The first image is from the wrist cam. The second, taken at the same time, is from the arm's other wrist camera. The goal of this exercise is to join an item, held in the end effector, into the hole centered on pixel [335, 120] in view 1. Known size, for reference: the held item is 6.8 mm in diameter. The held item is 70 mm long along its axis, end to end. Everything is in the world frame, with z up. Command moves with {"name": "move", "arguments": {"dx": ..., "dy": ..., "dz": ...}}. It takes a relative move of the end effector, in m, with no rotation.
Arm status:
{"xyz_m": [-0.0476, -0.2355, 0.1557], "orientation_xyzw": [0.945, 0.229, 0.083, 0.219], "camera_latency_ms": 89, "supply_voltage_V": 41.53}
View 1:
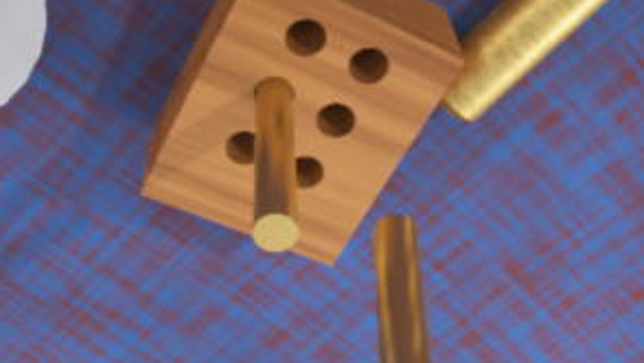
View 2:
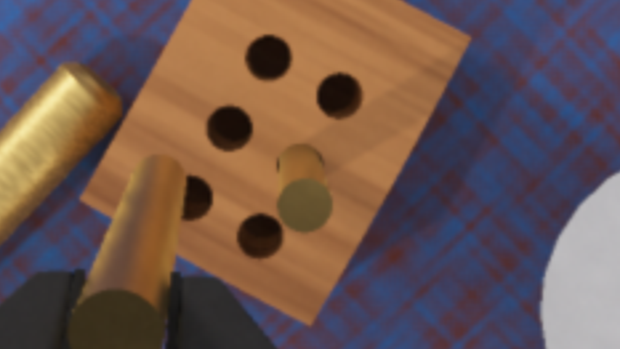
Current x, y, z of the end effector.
[-0.0476, -0.2355, 0.1557]
